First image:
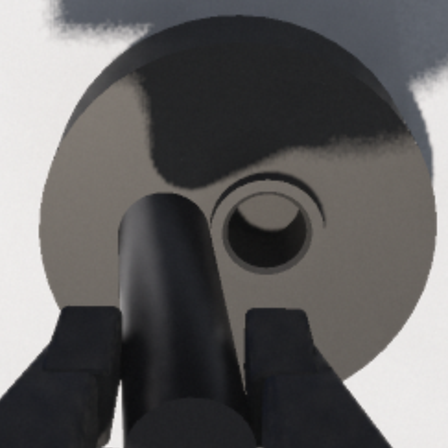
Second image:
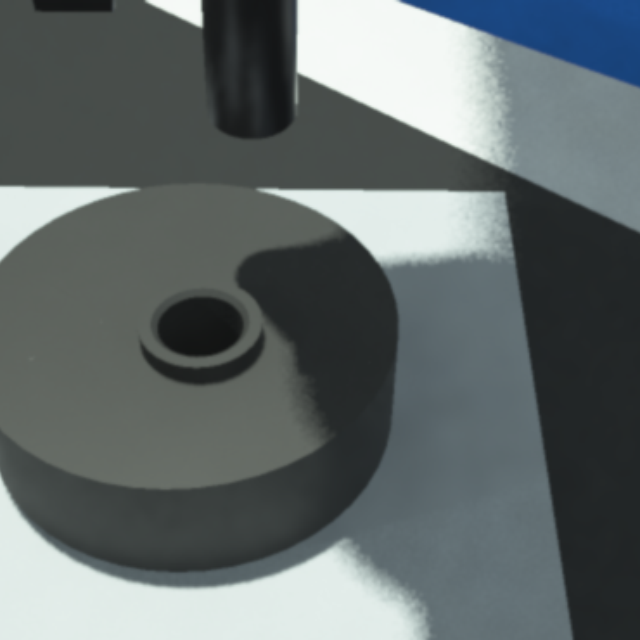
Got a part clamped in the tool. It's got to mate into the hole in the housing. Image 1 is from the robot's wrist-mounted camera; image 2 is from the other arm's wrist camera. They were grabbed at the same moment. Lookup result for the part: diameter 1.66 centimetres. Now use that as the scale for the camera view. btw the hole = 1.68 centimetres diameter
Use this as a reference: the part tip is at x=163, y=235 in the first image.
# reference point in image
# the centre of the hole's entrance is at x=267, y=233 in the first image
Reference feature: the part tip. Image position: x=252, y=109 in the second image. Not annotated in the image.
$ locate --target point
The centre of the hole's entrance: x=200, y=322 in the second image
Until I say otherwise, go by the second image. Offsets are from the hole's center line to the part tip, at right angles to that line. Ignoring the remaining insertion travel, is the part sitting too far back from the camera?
Yes.
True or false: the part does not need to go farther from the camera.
True
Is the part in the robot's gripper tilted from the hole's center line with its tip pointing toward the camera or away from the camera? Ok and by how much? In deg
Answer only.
Away, 5 degrees
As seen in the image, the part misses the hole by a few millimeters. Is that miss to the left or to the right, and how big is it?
To the right, 12.4 mm
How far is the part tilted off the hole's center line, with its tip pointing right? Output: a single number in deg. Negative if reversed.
-1
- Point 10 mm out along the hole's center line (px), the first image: x=269, y=252
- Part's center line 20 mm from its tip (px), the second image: x=249, y=16
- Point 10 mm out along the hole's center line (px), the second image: x=196, y=283
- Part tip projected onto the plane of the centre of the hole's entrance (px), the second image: x=257, y=246
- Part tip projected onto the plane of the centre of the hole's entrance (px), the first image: x=169, y=173
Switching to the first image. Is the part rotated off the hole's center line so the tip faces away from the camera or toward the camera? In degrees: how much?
0 degrees
